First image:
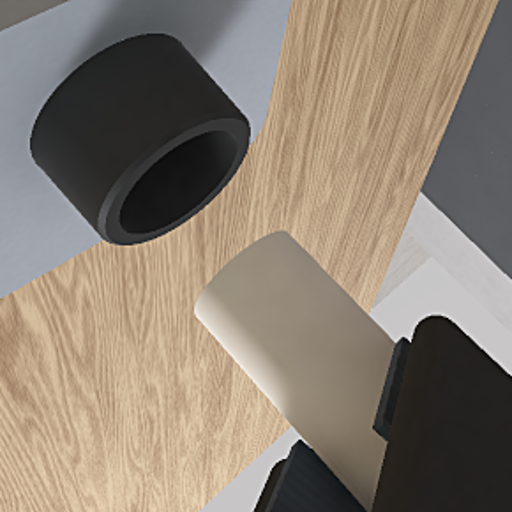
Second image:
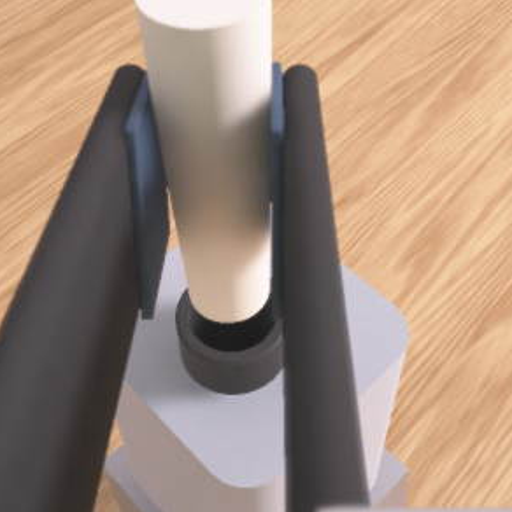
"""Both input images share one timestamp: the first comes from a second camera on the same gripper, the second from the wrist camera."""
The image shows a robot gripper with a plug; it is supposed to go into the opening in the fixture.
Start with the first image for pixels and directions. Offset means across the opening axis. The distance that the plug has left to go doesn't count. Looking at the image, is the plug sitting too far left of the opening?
Yes
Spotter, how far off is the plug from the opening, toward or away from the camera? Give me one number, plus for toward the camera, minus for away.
+2 mm
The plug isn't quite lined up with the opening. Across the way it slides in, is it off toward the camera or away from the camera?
toward
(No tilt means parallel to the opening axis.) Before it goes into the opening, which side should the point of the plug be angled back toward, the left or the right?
It should be angled back toward the right.
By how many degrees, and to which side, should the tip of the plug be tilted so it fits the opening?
2° to the right
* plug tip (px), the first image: [242, 274]
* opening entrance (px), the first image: [179, 183]
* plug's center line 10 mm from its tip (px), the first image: [327, 366]
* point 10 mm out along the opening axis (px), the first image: [259, 274]
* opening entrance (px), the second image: [232, 312]
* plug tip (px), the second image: [229, 288]
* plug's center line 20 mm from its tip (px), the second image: [219, 179]
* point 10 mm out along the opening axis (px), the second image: [229, 270]
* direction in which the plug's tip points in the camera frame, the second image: [0.01, 0.70, 0.72]
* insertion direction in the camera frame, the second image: [0.00, 0.67, 0.74]
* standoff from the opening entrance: 10 mm
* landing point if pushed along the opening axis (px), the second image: [232, 329]
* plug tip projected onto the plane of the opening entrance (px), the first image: [161, 182]
